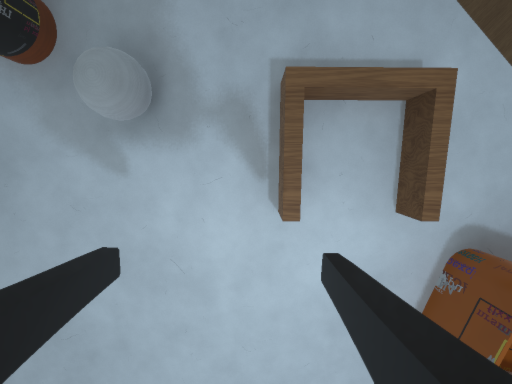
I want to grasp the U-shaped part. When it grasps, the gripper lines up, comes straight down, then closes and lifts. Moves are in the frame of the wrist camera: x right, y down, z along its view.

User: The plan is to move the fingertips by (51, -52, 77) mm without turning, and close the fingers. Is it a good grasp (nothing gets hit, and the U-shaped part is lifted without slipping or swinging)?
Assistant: Yes

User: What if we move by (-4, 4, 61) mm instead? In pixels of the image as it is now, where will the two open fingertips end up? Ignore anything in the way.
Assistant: (163, 241) and (294, 245)

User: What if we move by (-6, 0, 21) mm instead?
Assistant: (131, 250) and (301, 254)

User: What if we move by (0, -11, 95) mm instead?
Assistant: (183, 217) and (291, 220)

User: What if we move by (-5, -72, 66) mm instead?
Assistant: (164, 148) and (290, 151)

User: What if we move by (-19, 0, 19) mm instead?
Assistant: (108, 250) and (280, 255)

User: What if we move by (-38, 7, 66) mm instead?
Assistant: (124, 243) and (251, 247)

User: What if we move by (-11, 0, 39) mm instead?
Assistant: (140, 242) and (289, 246)

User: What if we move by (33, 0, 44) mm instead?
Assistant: (204, 241) and (348, 245)
